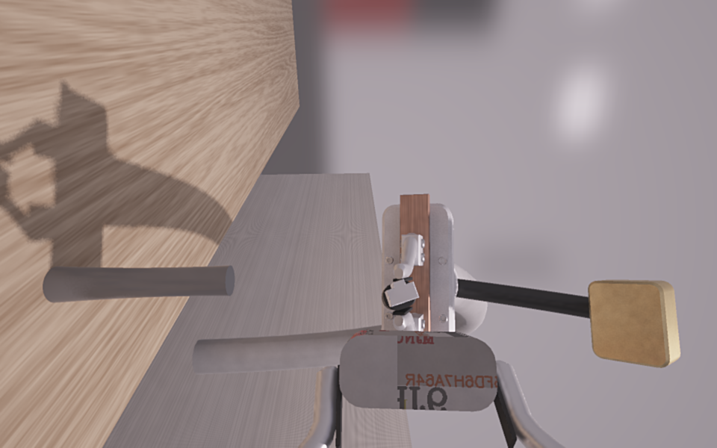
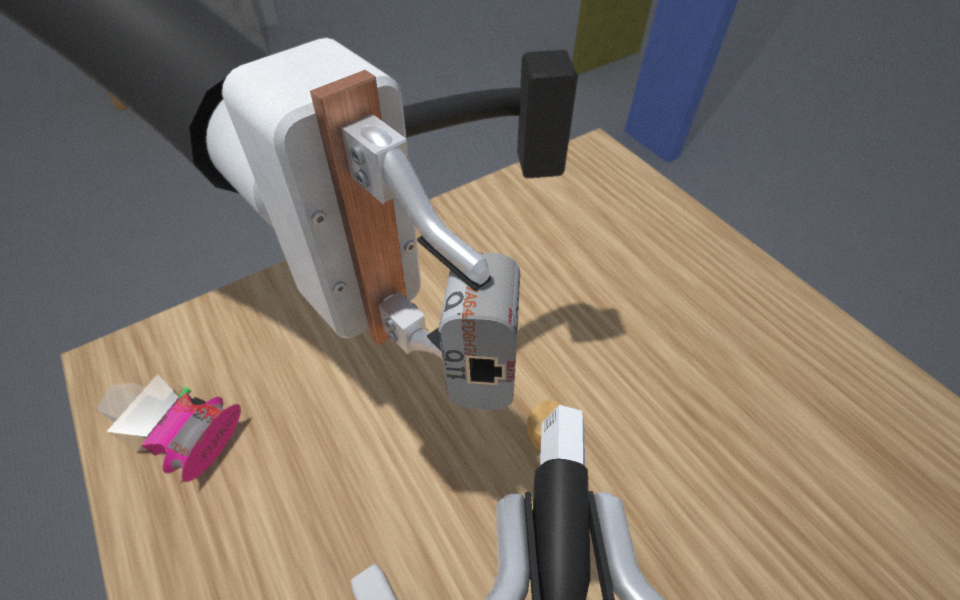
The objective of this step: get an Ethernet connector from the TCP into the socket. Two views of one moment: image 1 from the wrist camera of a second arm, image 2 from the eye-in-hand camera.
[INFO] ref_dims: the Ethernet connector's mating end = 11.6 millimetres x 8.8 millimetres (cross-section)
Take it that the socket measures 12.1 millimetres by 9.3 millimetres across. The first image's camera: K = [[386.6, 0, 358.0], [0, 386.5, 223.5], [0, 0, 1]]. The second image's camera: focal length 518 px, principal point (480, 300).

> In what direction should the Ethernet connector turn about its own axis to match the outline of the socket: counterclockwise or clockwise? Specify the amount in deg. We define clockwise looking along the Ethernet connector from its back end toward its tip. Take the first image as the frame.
Counterclockwise, 19.4 degrees
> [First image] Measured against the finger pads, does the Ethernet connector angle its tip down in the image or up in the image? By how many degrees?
Up, 6.8 degrees
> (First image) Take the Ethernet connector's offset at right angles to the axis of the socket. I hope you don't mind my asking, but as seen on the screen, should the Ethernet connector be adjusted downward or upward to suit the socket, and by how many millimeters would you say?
Downward, 22.8 mm
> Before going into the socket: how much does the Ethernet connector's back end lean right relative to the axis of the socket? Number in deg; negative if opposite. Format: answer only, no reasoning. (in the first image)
-1.5
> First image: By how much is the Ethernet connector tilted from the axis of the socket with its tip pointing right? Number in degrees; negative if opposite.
1.5
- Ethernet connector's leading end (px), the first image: (402, 294)
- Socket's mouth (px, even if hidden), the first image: (409, 357)
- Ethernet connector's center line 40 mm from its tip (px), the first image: (396, 296)
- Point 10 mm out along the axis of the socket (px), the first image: (407, 354)
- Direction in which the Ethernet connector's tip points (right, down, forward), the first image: [-0.03, -0.21, -0.98]
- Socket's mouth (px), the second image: (482, 370)
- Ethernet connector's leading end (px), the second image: (561, 416)
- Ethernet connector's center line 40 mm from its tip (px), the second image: (559, 578)
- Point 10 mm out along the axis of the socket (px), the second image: (478, 400)
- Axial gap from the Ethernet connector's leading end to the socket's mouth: 12.1 mm
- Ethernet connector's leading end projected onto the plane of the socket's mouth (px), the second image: (561, 379)
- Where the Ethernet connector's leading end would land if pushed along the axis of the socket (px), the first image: (404, 293)
